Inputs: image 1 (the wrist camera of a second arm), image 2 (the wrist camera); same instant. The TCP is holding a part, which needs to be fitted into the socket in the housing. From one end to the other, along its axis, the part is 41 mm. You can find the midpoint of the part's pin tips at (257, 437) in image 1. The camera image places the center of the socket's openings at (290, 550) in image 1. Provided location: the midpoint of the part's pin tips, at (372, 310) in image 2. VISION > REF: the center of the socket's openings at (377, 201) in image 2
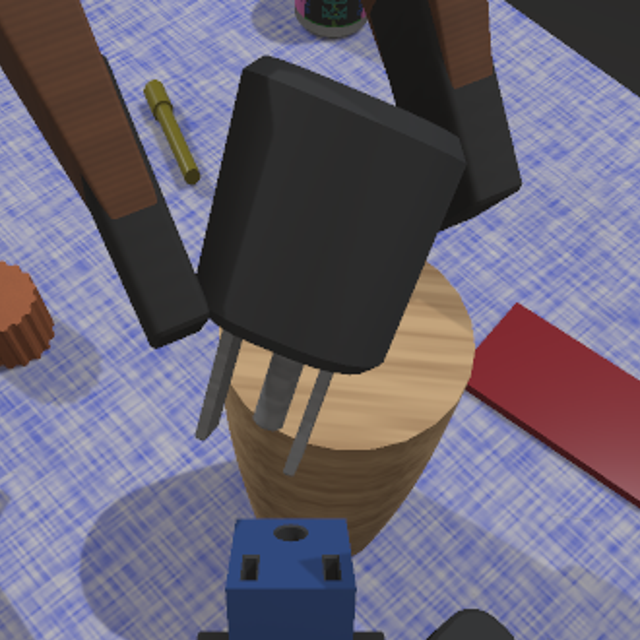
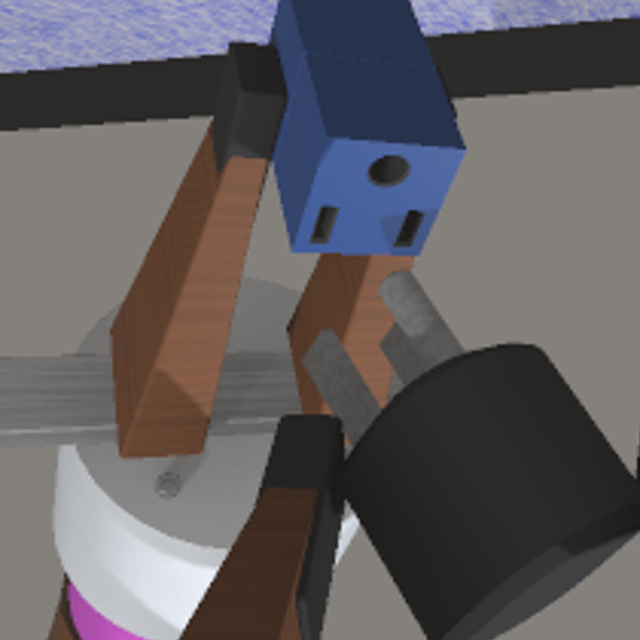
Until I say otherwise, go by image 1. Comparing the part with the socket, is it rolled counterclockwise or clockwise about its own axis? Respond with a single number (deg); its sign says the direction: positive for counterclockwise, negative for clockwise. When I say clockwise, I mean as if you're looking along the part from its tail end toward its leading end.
-11.4
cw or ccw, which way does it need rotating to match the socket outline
ccw
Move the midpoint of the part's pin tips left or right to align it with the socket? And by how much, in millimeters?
Right, 5 mm
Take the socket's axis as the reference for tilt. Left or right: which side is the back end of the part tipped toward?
Right
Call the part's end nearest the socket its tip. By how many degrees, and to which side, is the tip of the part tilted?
18.5° to the left
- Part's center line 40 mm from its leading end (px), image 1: (363, 110)
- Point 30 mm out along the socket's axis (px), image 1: (290, 361)
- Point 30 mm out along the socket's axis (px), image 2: (428, 378)
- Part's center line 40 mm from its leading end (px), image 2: (548, 583)
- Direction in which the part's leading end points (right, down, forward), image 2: [-0.54, -0.76, 0.35]
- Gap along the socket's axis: 19 mm
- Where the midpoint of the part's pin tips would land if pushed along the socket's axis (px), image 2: (343, 201)
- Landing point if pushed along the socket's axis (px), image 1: (261, 551)
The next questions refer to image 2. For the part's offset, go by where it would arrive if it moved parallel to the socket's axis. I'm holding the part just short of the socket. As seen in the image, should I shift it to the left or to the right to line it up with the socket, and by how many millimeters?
To the right, 4 mm
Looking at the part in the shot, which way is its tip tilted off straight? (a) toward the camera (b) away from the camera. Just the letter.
a
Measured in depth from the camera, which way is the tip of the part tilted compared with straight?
Toward the camera
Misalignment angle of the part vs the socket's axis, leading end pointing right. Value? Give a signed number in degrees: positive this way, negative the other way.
-15.7
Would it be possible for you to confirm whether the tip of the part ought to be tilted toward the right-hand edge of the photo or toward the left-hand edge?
It ought to be tilted toward the right-hand edge.
